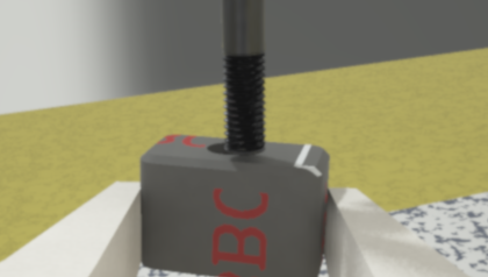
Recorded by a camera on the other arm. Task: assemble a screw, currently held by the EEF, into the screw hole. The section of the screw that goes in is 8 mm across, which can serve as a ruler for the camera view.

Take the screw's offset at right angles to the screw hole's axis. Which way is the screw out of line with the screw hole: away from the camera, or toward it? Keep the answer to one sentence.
It is out of line toward the camera.

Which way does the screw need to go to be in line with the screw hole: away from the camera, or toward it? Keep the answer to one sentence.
It needs to go away from the camera.

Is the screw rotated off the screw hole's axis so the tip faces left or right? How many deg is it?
Right, 2.4°

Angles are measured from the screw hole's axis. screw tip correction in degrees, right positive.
-2.4
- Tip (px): [245, 149]
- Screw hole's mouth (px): [229, 148]
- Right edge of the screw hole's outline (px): [251, 149]
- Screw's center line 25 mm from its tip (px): [243, 15]
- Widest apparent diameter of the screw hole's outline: 44 px
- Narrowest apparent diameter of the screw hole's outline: 12 px
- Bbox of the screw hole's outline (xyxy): [207, 142, 251, 154]
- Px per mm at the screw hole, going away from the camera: 1.4
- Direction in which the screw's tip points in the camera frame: [0.03, 0.96, 0.29]
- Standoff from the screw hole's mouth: 1.8 mm
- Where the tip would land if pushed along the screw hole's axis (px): [244, 159]
